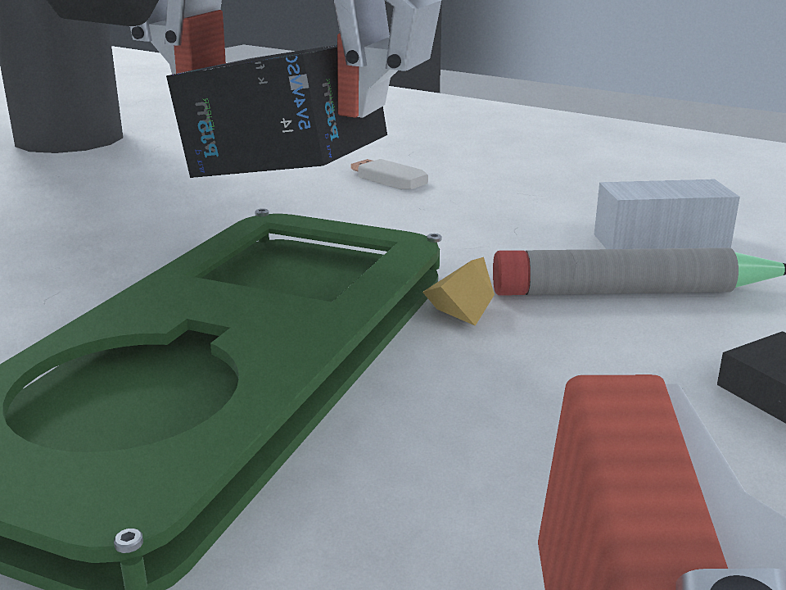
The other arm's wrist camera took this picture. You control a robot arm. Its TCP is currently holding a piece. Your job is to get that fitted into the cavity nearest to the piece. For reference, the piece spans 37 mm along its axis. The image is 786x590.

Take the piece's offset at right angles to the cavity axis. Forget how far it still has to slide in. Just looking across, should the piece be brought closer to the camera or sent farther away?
closer

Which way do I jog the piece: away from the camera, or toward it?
toward

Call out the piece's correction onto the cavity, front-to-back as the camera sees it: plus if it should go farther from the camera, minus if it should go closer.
-1.6 mm

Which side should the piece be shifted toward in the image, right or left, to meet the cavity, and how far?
Left, 0.8 mm

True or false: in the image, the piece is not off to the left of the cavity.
True

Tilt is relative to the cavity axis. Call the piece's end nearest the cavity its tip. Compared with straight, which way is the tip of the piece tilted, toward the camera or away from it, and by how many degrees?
Toward the camera, 8°

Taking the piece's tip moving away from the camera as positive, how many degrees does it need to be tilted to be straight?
8°

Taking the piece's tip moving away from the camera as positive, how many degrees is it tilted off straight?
-8°

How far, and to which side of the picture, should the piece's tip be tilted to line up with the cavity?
8° to the left

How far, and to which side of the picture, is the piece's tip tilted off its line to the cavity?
8° to the right
